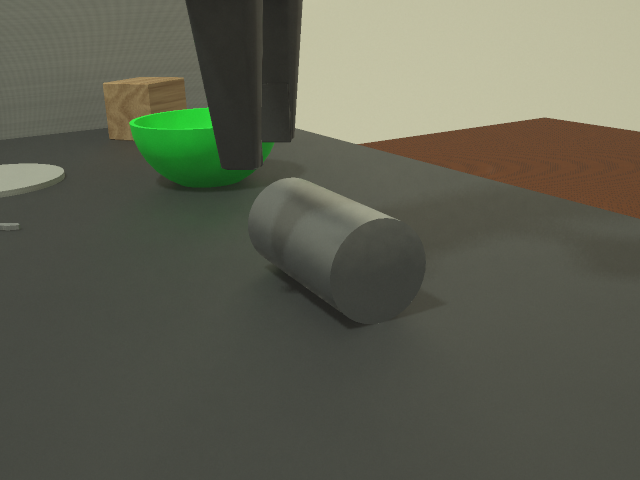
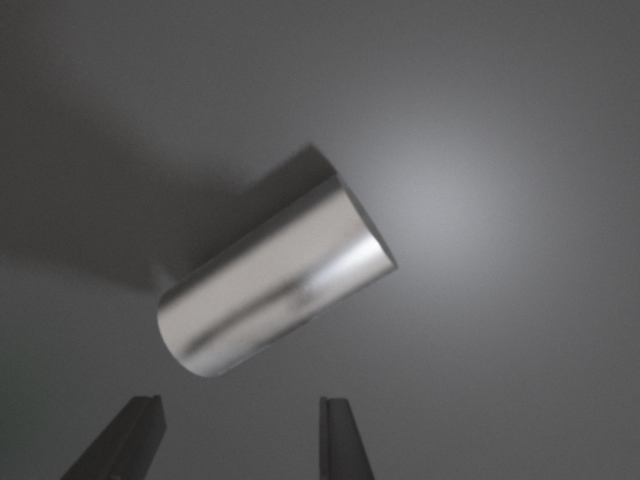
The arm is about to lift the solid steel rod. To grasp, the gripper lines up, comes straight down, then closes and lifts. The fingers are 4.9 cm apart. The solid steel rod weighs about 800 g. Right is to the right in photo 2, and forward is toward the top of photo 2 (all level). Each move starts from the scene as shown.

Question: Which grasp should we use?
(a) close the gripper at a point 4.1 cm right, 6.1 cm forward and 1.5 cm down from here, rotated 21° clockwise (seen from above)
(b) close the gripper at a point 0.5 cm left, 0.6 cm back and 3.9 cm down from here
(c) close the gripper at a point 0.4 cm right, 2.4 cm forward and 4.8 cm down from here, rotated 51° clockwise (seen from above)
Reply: (c)

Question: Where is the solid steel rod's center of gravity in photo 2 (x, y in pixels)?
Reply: (277, 278)
